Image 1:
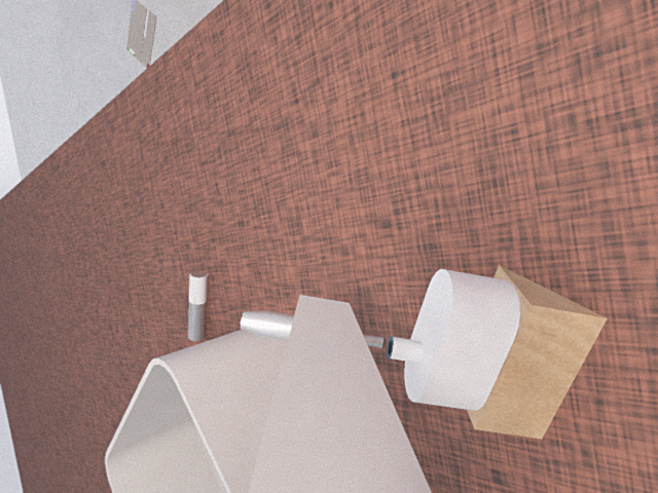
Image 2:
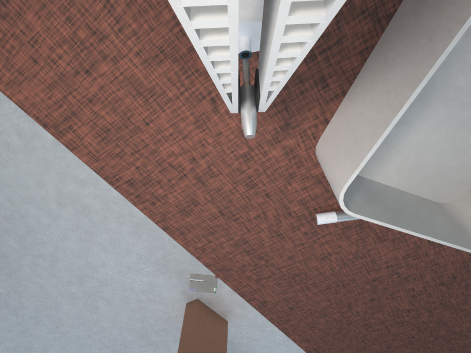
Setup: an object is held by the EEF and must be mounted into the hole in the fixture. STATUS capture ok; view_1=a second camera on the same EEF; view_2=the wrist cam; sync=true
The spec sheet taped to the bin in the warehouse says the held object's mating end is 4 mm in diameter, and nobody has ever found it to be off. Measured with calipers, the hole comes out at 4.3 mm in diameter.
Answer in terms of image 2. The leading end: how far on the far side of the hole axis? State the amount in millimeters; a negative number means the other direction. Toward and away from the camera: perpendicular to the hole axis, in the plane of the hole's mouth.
2.2
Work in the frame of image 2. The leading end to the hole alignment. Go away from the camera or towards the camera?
towards
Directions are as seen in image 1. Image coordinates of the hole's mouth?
(390, 347)
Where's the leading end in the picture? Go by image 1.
(383, 342)
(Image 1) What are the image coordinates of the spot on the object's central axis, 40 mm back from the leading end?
(262, 323)
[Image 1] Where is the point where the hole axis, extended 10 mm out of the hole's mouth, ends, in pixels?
(360, 342)
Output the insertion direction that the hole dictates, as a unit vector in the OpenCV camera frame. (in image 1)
[0.98, 0.18, 0.11]
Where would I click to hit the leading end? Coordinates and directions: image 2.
(245, 60)
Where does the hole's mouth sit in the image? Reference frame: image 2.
(245, 55)
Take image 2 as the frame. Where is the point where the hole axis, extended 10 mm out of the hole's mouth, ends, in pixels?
(246, 70)
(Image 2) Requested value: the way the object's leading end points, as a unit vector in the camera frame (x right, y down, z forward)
[-0.04, -0.97, 0.24]
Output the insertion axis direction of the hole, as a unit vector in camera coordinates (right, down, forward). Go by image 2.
[-0.04, -0.97, 0.24]
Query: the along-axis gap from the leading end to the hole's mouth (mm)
1.9 mm
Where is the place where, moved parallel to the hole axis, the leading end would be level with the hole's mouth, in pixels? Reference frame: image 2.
(245, 57)
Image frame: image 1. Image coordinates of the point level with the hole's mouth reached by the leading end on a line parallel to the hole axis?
(389, 343)
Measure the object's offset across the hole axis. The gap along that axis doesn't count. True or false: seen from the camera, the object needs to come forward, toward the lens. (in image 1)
True
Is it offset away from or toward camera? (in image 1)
Away
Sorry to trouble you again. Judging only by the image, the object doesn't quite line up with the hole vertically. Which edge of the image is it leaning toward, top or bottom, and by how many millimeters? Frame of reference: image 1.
Top, 1.3 mm
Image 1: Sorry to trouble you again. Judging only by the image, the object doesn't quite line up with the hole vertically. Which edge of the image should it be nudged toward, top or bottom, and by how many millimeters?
Bottom, 1.3 mm
